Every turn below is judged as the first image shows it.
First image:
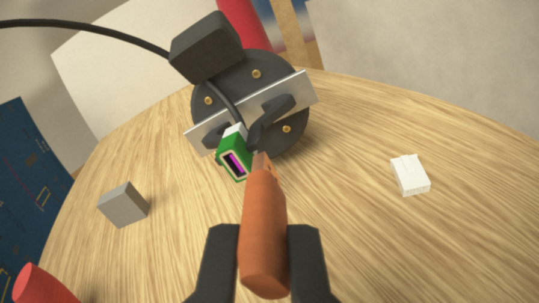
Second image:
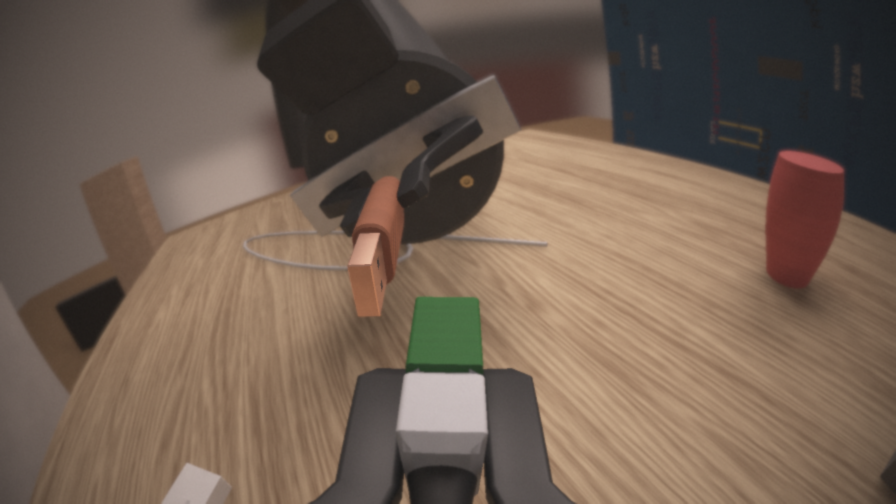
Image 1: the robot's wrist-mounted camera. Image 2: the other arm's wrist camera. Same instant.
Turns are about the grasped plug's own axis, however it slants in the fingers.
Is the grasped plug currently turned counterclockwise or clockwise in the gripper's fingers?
counterclockwise
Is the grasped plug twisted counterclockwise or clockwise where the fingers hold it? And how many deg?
counterclockwise, 27°
